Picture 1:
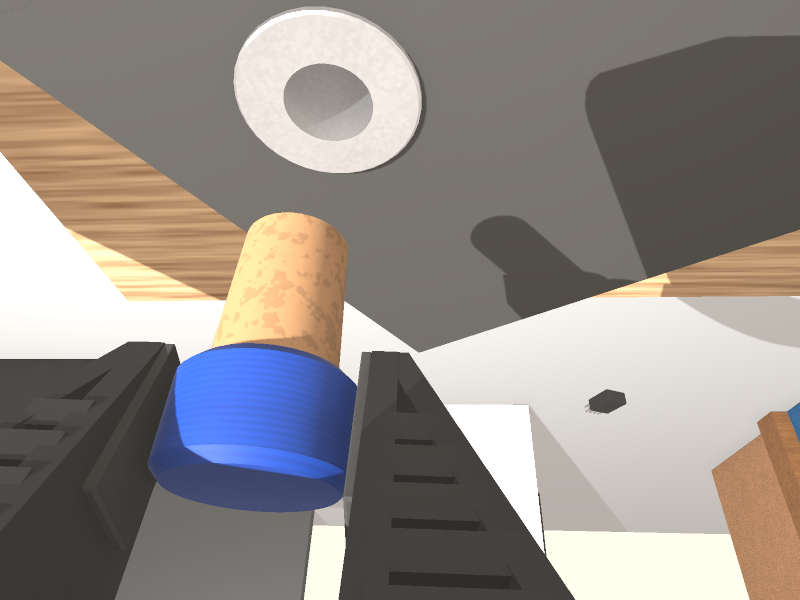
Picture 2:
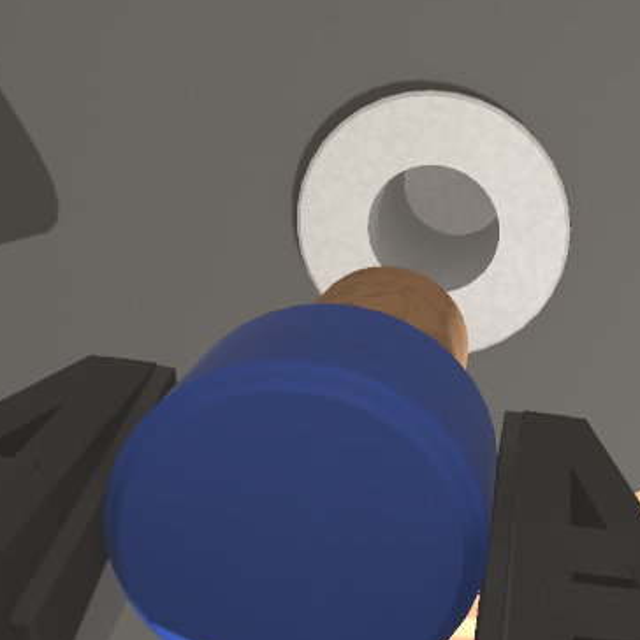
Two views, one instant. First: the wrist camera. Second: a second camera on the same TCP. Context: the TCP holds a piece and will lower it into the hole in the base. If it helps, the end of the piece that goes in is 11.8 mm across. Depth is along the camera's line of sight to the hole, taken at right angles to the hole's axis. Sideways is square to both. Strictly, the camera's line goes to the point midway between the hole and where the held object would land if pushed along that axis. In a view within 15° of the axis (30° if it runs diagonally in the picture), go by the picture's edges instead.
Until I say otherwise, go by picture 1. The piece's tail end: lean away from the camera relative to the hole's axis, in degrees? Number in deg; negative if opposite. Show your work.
If it were straight, the piece would be seen about 52° from end-on
It's seen about 52° from end-on
Its tail end leans 52 - 52 = 0°
So: 0
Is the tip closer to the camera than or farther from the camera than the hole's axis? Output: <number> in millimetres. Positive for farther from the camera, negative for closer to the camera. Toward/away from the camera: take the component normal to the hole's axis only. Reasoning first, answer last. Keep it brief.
Picture 1: tip at [298, 247], hole at [328, 104]
Picture 2: tip at [388, 342], hole at [433, 230]
Let g be the gap along the axis, d the offset away from picture 1's camera, and s the offset to the right in picture 1
s ≈ -0.5 mm
In picture 1 it looks 15.2 mm out along the axis: 0.6 g + 0.8 d = 15.2
In picture 2 it looks 8.3 mm out along the axis: 0.25 g - 0.96 d + 0.07 s = 8.3
Solving: g = 27.4 mm, d = -1.5 mm
So: -1.5
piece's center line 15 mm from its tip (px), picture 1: [274, 372]
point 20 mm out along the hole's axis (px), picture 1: [309, 208]
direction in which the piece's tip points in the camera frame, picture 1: [0.03, -0.82, 0.58]
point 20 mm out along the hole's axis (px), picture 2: [404, 290]
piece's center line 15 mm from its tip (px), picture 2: [343, 439]
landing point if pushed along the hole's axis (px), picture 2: [432, 245]
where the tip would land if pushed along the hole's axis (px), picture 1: [326, 95]
